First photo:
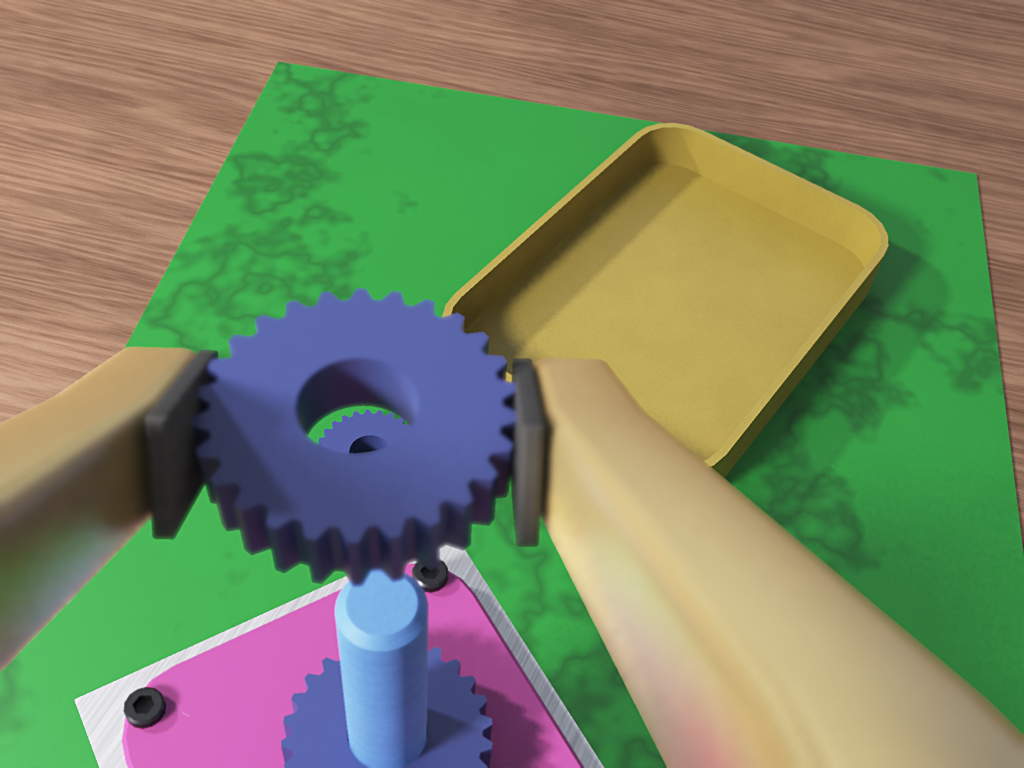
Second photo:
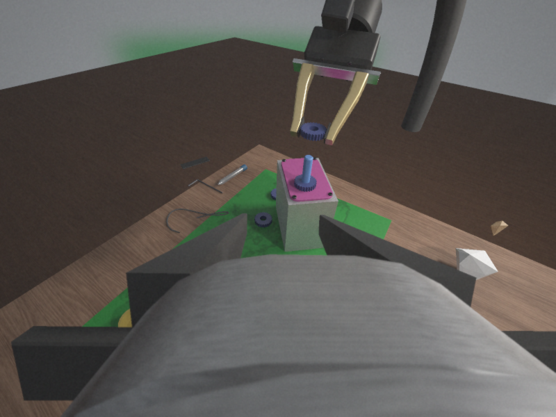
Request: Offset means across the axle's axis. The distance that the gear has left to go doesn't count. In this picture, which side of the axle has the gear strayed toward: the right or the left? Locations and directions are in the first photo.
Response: It has strayed toward the left.

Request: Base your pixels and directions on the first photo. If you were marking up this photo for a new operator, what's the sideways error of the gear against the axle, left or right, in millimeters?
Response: Left, 1.4 mm

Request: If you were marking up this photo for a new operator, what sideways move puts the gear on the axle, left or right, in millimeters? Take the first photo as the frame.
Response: Right, 1.4 mm
